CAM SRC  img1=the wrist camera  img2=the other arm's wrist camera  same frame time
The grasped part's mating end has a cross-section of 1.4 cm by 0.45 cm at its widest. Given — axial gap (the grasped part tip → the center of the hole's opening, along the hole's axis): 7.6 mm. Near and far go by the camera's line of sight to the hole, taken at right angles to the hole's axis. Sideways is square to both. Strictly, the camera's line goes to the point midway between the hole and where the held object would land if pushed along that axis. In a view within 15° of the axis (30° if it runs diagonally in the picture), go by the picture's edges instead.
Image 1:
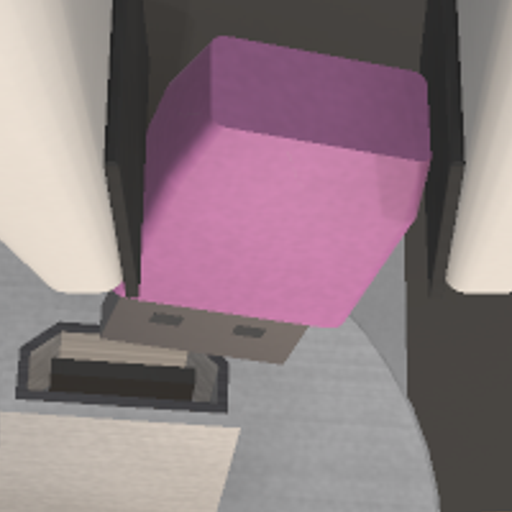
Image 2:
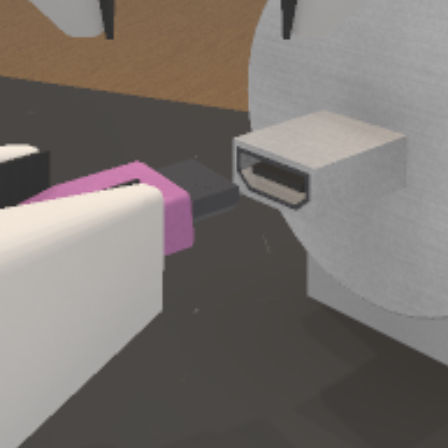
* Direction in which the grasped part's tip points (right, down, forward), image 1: [-0.31, 0.58, 0.75]
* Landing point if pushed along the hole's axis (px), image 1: (182, 369)
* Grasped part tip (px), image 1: (191, 326)
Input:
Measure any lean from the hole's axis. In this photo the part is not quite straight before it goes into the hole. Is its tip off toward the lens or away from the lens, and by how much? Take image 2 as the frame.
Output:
Toward the lens, 11°
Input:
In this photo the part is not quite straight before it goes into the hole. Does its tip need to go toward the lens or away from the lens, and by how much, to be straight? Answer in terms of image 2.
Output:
Away from the lens, 11°
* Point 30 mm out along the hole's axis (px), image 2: (118, 235)
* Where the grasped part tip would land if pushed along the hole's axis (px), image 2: (252, 172)
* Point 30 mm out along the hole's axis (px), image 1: (154, 170)
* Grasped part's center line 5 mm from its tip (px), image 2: (189, 193)
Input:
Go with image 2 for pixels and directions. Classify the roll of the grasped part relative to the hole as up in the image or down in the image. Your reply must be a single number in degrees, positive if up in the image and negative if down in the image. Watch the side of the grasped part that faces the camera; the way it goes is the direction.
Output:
1
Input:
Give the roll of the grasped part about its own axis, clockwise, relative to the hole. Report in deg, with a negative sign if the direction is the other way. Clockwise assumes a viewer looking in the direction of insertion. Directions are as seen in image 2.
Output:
-1
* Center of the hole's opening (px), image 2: (272, 180)
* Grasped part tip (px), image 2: (217, 184)
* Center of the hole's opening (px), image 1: (124, 366)
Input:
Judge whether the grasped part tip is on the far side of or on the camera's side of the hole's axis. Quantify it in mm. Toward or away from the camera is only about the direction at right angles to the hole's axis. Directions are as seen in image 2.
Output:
Far side, 4.0 mm
